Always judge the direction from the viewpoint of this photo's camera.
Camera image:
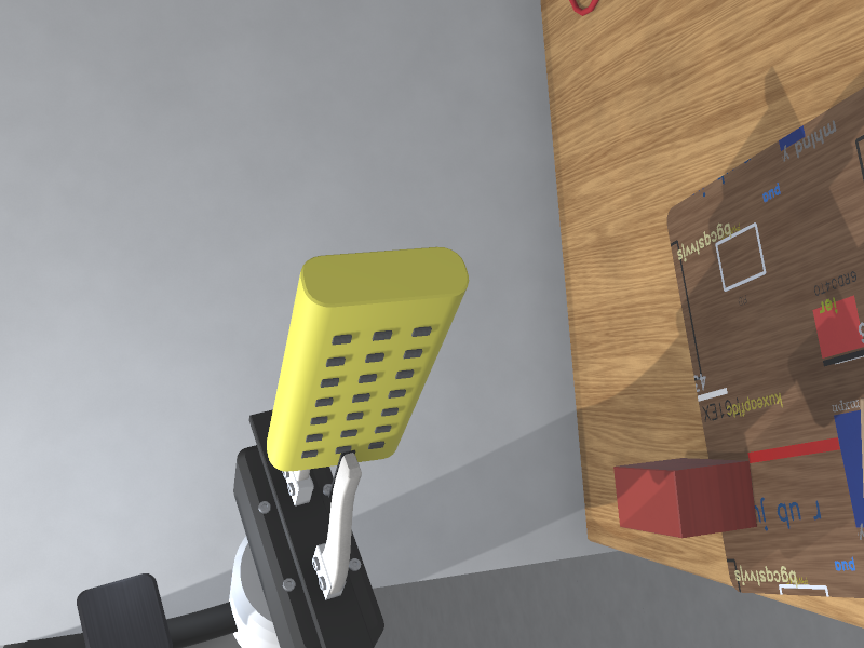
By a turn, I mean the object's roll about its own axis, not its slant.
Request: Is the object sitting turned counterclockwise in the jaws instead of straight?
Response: no
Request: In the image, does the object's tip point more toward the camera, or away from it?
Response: toward
